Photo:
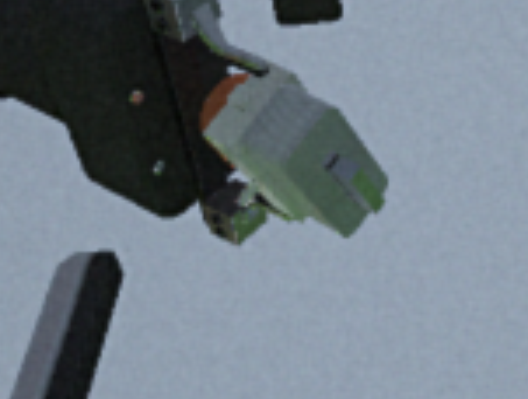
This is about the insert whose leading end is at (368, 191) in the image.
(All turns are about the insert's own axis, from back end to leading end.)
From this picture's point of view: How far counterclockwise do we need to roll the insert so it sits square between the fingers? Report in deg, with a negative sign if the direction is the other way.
-23

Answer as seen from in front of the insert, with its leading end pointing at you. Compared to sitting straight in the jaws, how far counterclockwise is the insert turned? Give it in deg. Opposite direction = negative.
23
